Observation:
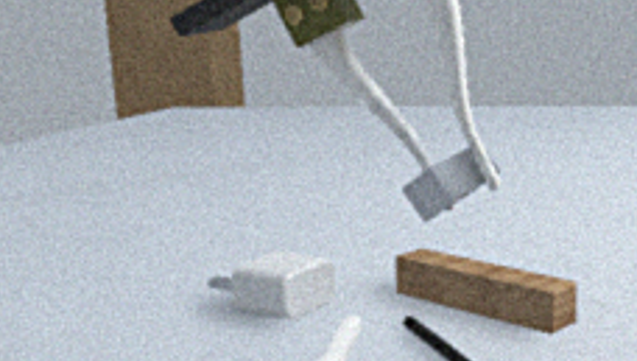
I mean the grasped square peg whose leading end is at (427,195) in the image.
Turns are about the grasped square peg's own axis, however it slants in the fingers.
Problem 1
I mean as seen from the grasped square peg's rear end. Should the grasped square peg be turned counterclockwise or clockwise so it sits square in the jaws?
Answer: Counterclockwise
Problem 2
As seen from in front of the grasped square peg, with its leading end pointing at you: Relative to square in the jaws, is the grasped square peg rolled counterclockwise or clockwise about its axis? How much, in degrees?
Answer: 11 degrees counterclockwise
